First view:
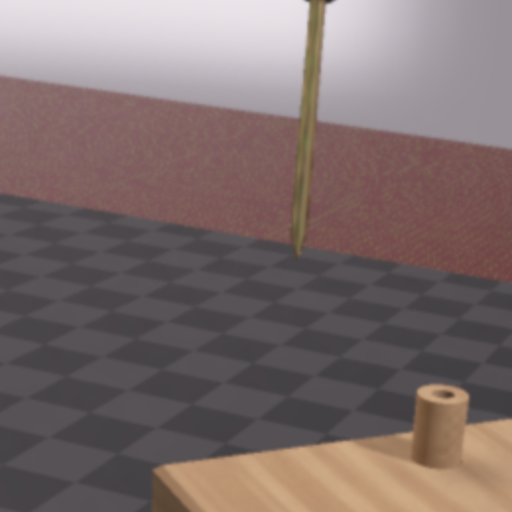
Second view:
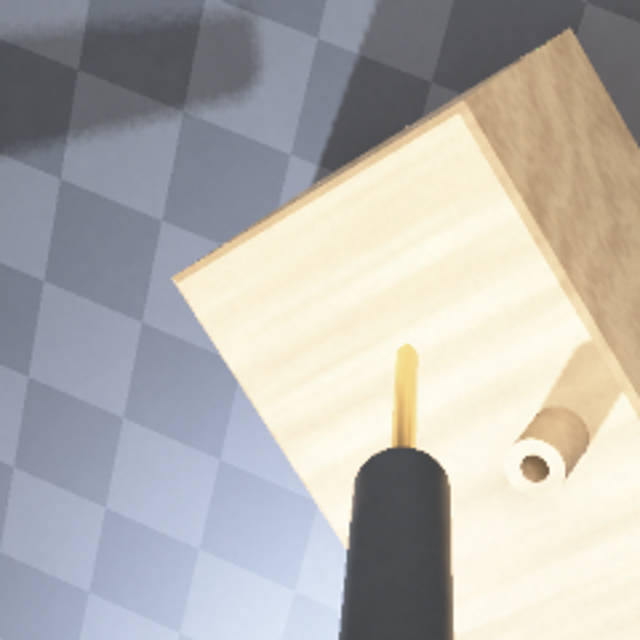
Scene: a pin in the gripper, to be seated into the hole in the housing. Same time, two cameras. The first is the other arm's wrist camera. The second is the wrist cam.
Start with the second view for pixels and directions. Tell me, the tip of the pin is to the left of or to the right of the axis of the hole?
Left
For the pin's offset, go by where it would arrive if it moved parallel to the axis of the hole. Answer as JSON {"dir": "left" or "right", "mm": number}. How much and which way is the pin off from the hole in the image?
{"dir": "left", "mm": 7.7}
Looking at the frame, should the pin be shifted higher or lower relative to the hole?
Lower
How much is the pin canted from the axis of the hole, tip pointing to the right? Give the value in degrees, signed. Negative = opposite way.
-20.0
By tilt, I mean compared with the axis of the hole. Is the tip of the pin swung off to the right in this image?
No.
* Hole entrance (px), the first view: (443, 394)
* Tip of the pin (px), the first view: (296, 258)
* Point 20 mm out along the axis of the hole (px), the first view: (458, 254)
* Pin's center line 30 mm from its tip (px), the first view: (315, 24)
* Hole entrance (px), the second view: (534, 468)
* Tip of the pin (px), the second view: (407, 344)
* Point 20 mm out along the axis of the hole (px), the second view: (477, 546)
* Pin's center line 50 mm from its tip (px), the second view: (398, 575)
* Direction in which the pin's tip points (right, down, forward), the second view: [-0.02, -0.42, 0.91]
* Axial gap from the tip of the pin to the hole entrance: 19.3 mm
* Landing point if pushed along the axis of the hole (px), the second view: (470, 284)
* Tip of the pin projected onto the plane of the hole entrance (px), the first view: (287, 397)
